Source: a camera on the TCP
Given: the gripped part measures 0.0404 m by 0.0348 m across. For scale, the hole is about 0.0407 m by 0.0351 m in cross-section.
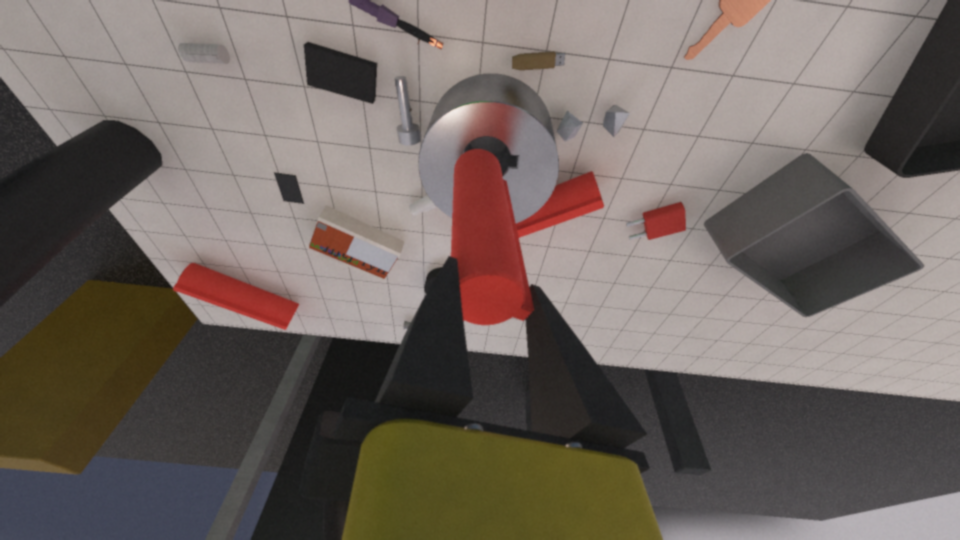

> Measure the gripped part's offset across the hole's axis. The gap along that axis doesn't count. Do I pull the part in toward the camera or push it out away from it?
Pull it in toward the camera, 5.3 mm.
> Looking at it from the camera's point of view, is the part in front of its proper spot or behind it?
behind
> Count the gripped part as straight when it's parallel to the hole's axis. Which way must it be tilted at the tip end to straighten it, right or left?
right
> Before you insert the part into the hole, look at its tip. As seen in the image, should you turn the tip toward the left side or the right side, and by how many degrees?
The right side, 5 degrees
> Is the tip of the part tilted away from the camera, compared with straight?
Yes
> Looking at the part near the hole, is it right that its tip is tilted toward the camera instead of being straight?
No
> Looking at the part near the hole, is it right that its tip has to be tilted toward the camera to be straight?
Yes
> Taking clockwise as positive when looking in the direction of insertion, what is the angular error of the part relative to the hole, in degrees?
27°
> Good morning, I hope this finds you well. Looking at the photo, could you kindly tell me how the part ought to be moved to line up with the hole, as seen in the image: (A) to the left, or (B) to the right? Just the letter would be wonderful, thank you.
B
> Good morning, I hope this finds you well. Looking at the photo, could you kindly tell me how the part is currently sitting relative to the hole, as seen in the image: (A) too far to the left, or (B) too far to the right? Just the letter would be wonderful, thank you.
A
